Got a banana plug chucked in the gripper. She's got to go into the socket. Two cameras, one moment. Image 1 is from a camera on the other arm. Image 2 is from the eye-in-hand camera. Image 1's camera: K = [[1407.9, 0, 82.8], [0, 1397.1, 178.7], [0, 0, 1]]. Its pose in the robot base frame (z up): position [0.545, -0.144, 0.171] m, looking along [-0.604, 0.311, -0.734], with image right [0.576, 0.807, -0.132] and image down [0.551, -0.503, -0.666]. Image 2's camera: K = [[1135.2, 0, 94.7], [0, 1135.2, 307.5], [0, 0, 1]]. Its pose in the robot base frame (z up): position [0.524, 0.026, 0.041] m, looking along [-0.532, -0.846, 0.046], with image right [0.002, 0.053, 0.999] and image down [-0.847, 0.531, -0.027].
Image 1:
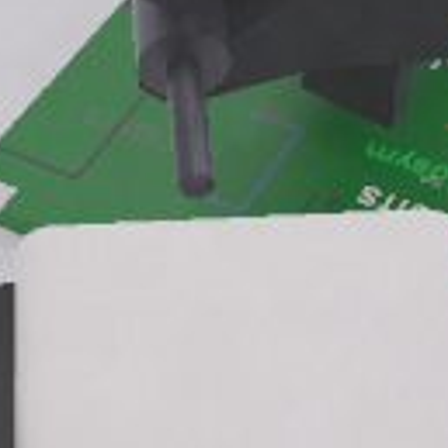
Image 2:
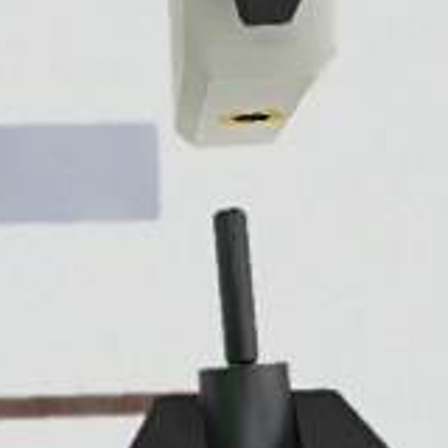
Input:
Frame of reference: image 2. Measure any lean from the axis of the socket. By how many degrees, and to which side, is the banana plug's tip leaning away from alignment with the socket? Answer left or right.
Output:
2.0 degrees, left
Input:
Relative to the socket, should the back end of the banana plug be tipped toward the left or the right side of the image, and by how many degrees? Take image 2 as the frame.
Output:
Toward the left side, 2.0 degrees
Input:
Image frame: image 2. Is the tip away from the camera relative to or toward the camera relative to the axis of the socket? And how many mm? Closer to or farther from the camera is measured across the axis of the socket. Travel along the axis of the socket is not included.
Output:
2.1 mm away
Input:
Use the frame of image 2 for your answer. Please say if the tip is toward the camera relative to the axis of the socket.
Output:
no
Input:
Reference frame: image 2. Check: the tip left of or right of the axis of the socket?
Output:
left
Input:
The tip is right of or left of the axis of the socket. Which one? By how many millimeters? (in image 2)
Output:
3.0 mm left
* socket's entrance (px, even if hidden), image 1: (229, 248)
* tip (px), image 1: (195, 190)
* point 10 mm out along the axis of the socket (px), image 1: (220, 171)
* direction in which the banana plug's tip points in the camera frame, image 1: [0.03, 0.77, -0.63]
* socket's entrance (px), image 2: (250, 117)
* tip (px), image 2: (228, 209)
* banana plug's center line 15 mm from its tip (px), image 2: (240, 339)
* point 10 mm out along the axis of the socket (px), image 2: (255, 205)
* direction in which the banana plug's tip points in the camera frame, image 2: [-0.08, -1.00, 0.04]
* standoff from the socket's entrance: 10.0 mm
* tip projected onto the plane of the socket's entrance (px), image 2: (224, 123)
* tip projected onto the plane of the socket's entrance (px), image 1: (203, 266)
